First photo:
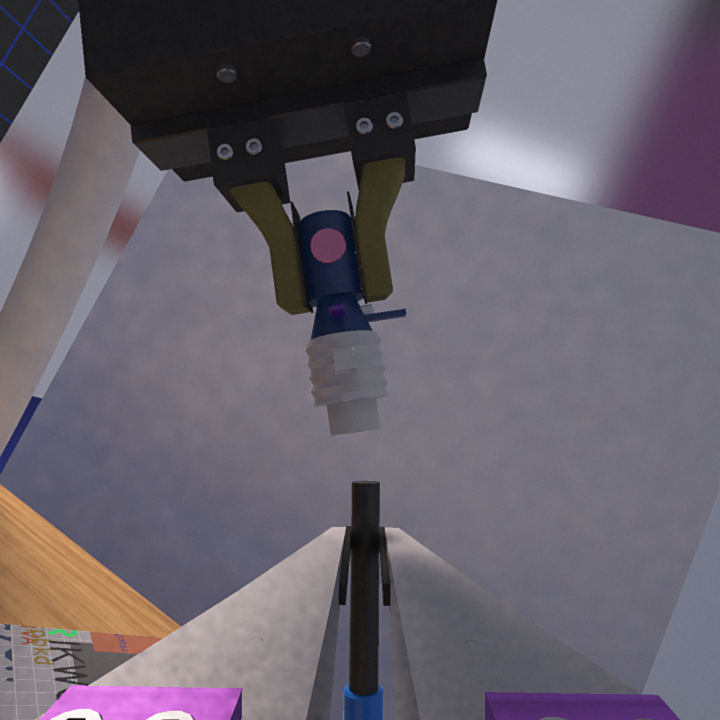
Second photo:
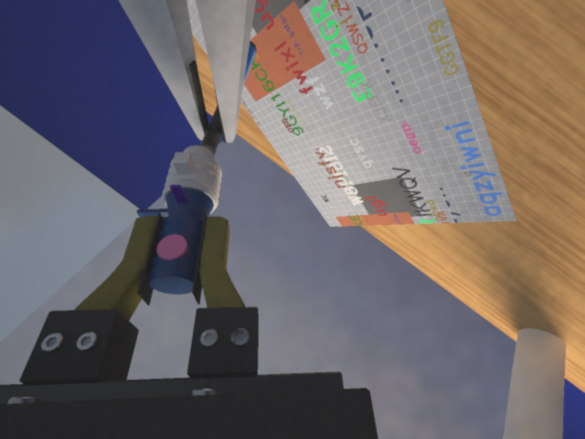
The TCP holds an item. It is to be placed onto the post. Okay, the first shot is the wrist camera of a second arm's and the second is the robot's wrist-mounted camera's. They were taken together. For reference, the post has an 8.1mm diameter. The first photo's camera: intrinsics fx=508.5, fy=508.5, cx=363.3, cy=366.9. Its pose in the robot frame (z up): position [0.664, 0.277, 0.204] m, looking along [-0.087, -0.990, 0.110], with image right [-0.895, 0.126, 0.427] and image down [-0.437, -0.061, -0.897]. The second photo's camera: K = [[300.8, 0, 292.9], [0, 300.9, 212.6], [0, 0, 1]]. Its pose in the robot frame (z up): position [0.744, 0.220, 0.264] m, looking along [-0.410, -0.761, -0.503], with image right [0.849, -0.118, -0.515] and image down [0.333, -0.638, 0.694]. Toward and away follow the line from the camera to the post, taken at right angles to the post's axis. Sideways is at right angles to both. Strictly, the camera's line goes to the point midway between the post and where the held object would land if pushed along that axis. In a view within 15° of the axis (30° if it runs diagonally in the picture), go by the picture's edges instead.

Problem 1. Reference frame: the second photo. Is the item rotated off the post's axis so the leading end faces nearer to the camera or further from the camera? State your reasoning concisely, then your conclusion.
If it were straight, the item would be seen about 49° from end-on
It's seen about 44° from end-on
Its tail end leans 49 - 44 = 5° nearer to the camera, so its leading end points further from the camera
Answer: Further

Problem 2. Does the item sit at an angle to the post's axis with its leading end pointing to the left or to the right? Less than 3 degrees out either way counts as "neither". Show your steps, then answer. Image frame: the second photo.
Leading end at [199, 157]
50 mm back along its center line: [179, 258]
If it were straight, that would be at [156, 258]
The difference has a component of 20.3 px to the right
At about 3.09 px/mm, that's 20.3 / 3.09 = 6.6 mm
Its tail end leans asin(6.6 / 50) = 8° that way, so its leading end points to the left
Answer: Left

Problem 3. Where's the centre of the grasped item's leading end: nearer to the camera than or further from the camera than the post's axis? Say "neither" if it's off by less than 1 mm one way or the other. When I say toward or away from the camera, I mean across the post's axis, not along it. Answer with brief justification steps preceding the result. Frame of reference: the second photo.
The second photo: leading end at [199, 157], post at [207, 151]
The first photo: leading end at [355, 432], post at [365, 482]
Let g be the gap along the axis, d the offset away from the second photo's camera, and s the offset to the right in the second photo
s ≈ -2.1 mm
In the second photo it looks 3.8 mm out along the axis: 0.74 g + 0.67 d + 0.01 s = 3.8
In the first photo it looks 13.2 mm out along the axis: 1.0 g + 0.09 d + 0.05 s = 13.2
Solving: g = 14.2 mm, d = -10.0 mm
Answer: Nearer
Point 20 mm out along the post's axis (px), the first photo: [366, 411]
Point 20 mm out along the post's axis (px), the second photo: [194, 181]
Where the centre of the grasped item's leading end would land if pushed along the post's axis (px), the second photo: [208, 135]
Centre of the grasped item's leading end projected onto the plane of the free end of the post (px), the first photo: [355, 485]

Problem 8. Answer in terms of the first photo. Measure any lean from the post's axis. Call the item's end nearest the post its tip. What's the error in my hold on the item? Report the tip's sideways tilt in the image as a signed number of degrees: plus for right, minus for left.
9°
